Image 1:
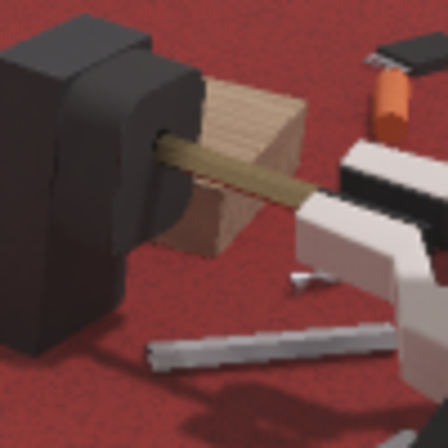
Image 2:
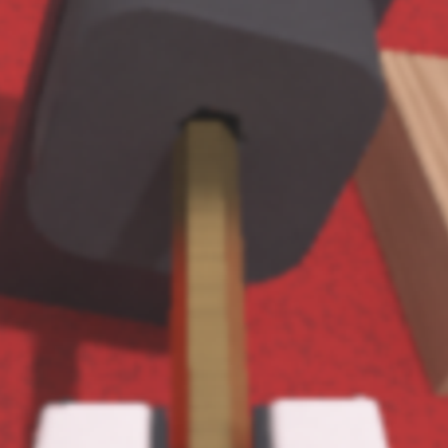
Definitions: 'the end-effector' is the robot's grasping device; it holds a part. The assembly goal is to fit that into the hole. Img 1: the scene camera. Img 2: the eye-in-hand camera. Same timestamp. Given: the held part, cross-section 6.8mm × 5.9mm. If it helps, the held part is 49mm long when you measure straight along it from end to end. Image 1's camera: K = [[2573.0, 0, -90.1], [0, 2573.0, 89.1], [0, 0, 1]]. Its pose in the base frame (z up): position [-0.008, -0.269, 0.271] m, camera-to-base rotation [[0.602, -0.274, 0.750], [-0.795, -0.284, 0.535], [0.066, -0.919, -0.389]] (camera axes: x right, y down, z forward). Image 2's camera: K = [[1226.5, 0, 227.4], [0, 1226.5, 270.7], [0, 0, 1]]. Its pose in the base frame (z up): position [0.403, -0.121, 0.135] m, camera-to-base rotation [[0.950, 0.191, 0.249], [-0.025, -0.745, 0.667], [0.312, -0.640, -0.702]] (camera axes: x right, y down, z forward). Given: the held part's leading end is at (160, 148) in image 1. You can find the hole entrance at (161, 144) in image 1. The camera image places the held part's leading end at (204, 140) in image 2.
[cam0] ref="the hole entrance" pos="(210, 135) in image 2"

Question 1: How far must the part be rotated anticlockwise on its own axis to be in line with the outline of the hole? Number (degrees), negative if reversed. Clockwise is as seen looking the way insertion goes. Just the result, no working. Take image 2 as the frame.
-18

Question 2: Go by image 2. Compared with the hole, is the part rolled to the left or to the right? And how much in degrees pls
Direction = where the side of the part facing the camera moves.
Left, 18°

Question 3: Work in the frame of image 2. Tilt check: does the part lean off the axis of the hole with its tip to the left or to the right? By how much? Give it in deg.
0°

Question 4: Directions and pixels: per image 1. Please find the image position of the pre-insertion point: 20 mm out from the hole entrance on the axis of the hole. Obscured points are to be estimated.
(242, 172)

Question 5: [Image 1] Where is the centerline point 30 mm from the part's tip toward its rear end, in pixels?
(283, 191)

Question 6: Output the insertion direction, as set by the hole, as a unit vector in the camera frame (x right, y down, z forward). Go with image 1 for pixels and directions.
[-0.80, -0.28, 0.54]

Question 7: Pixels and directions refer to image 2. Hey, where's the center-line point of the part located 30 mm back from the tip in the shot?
(208, 360)

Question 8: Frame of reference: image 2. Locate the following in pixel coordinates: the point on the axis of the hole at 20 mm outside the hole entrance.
(213, 273)

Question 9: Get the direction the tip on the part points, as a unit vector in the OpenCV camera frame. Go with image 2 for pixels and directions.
[-0.03, -0.74, 0.67]

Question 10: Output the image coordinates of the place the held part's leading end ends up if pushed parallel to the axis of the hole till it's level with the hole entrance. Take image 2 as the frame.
(204, 139)

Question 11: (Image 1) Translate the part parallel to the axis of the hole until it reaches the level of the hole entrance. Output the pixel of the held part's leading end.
(160, 148)
